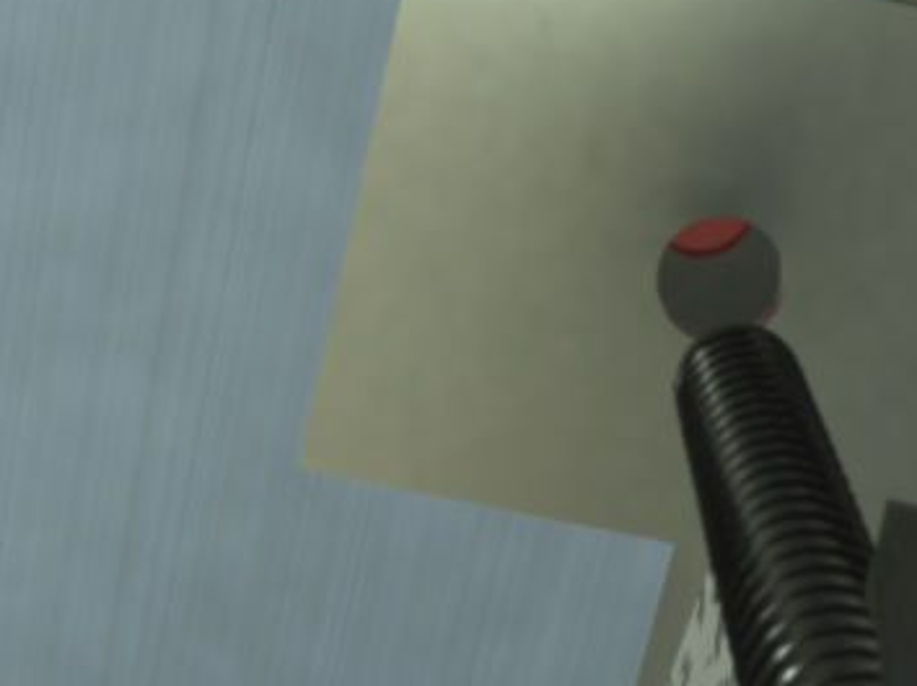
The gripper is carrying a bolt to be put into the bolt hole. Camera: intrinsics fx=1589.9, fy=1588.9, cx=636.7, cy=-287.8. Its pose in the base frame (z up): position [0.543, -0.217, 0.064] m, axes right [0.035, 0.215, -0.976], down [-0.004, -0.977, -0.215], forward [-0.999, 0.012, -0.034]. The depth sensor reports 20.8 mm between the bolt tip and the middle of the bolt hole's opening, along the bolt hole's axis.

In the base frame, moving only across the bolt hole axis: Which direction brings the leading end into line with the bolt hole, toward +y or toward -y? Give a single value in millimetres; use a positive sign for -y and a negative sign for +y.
-2
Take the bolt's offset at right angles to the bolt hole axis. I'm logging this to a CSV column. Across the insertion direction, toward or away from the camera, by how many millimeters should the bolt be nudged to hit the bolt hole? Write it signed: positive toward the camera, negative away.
2
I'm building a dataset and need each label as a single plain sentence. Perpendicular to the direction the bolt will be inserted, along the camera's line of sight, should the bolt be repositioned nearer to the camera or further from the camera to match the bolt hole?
It should be repositioned nearer to the camera.
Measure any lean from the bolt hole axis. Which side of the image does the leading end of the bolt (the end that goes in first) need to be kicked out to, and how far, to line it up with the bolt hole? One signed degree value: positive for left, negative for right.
-2°
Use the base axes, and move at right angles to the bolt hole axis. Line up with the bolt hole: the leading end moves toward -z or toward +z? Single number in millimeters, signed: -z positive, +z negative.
0
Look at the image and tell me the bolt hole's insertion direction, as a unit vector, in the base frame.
[-1.00, 0.00, 0.00]
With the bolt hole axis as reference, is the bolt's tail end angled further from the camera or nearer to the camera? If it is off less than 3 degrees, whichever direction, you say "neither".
neither
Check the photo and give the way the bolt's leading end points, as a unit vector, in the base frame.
[-1.00, 0.00, 0.04]
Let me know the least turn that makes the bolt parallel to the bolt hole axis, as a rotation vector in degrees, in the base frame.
[0, -2, 0]
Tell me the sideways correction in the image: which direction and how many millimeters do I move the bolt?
Right, 1 mm
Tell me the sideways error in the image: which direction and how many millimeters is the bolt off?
Left, 1 mm
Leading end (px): (737, 382)
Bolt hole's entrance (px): (720, 280)
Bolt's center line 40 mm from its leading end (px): (817, 638)
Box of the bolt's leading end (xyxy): [675, 320, 799, 445]
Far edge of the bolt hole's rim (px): (736, 342)
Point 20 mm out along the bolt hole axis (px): (739, 356)
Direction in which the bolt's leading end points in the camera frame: [-0.07, 0.00, 1.00]
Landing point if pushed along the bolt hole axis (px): (717, 299)
